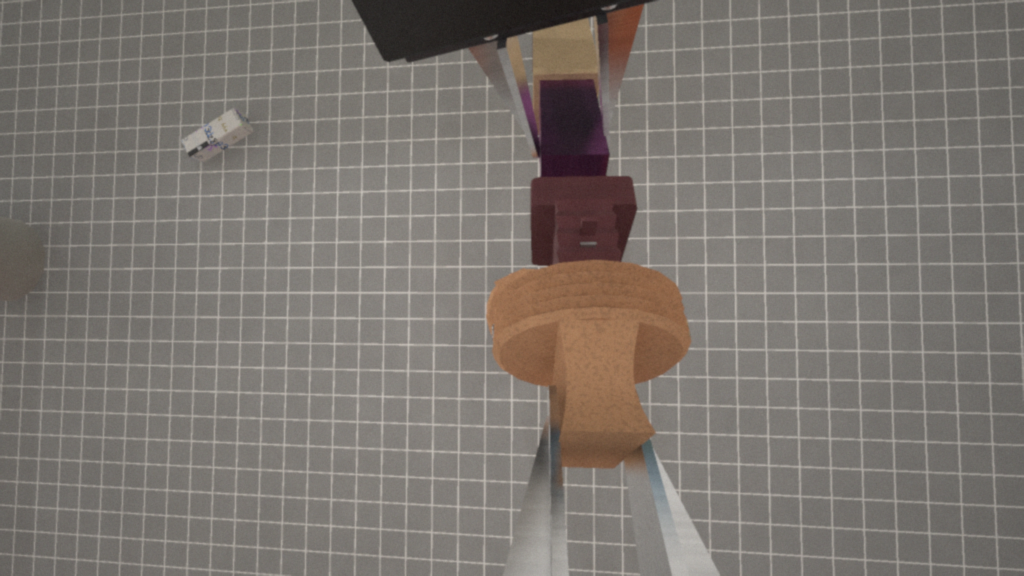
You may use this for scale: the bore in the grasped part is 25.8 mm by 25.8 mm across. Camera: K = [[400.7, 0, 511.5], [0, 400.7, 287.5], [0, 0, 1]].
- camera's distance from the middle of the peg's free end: 16.4 cm
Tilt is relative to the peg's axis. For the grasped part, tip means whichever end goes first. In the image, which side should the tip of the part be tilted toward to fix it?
Left
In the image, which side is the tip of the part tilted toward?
Right
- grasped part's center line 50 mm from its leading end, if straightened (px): (590, 328)
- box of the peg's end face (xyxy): [539, 154, 609, 208]
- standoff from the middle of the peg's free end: 20.6 mm
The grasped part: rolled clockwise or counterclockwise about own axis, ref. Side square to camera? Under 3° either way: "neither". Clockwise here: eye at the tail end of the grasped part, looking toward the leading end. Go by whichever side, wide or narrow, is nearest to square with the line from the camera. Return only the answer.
clockwise
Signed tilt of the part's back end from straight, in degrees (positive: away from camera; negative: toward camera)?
+8°
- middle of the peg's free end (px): (572, 183)
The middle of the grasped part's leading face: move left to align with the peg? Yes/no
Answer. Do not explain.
yes
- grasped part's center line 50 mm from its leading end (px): (585, 341)
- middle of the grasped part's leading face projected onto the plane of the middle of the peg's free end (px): (573, 176)
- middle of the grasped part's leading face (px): (577, 210)
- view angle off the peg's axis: 36°
